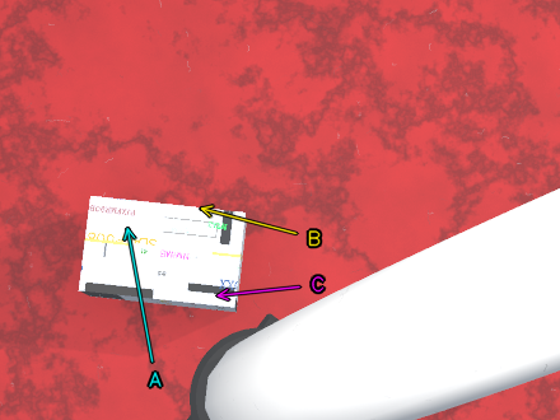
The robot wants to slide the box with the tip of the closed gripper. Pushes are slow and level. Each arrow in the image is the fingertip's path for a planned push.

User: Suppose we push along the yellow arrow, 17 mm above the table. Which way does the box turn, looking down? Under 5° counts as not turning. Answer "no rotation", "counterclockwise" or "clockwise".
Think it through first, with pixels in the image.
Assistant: The push goes from (296, 233) to (201, 208).
In the image, it goes mostly left.
The center of mass is at (165, 255).
The push's line passes above the center of mass.
Pushing left, above the center of mass, turns it counterclockwise.
Answer: counterclockwise
